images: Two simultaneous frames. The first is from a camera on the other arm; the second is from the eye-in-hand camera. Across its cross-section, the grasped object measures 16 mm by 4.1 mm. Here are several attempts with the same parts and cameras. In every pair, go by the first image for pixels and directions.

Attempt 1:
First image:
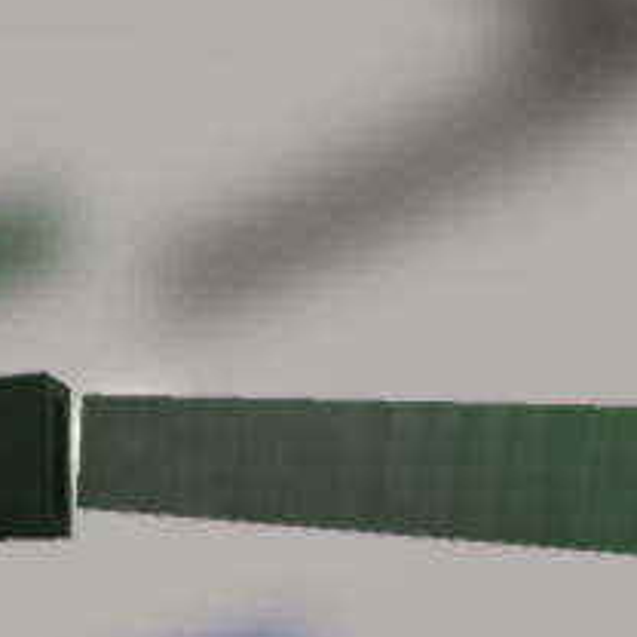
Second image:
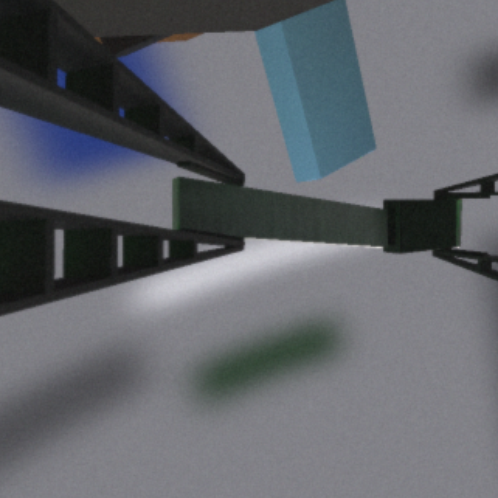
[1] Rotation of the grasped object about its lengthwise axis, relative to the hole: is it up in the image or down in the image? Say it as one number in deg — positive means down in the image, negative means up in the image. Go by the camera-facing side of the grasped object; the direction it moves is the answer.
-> 8
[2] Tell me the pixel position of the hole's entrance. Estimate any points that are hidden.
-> (59, 457)
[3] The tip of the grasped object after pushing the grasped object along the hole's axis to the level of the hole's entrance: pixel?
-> (63, 453)
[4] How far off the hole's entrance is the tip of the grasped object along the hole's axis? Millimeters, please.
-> 3 mm

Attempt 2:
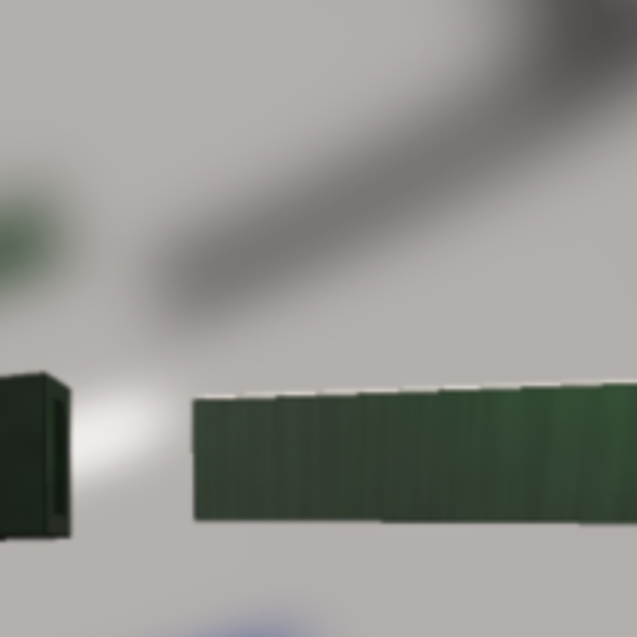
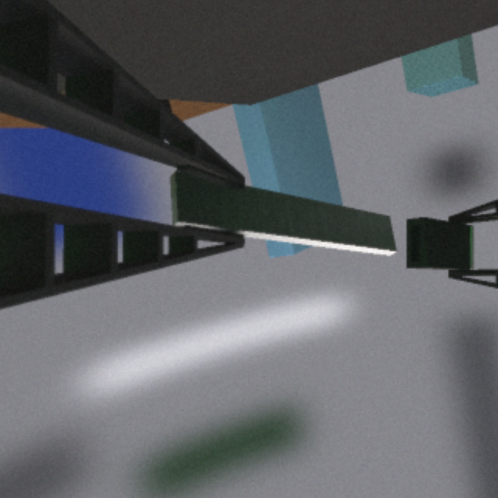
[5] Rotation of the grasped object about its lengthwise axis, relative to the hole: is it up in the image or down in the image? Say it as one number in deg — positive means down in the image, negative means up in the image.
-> 17
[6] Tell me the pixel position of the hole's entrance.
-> (59, 457)
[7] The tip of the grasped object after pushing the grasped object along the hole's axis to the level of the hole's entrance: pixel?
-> (54, 467)
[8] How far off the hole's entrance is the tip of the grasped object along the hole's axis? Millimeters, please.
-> 20 mm

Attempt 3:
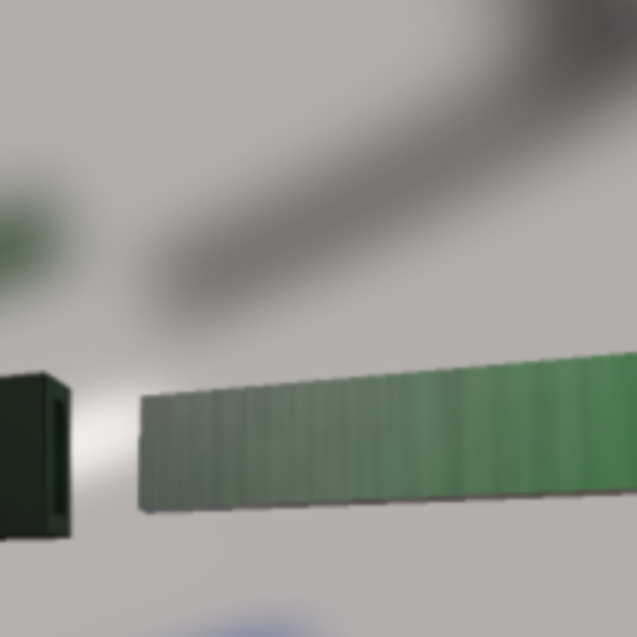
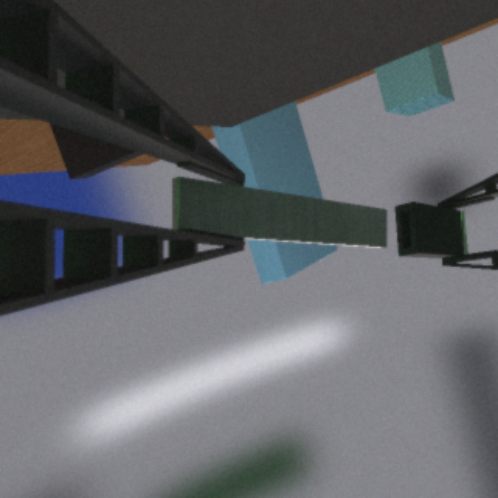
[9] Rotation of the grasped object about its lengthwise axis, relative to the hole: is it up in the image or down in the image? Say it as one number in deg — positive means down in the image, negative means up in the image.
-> -5
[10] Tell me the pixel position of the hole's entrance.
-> (59, 457)
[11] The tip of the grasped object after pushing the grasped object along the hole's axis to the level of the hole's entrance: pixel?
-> (67, 460)
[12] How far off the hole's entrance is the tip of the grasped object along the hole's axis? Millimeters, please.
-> 11 mm
